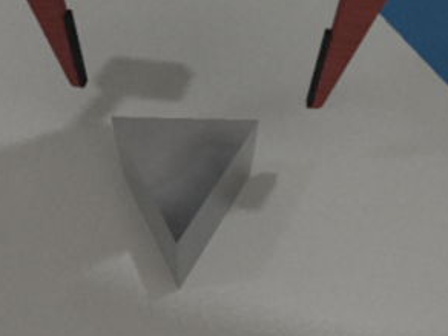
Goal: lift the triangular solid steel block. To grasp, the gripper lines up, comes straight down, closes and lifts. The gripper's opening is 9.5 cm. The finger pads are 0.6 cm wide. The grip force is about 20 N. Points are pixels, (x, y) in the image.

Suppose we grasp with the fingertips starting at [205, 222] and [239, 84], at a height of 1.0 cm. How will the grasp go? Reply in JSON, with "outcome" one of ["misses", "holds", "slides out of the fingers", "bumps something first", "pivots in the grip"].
{"outcome": "bumps something first"}
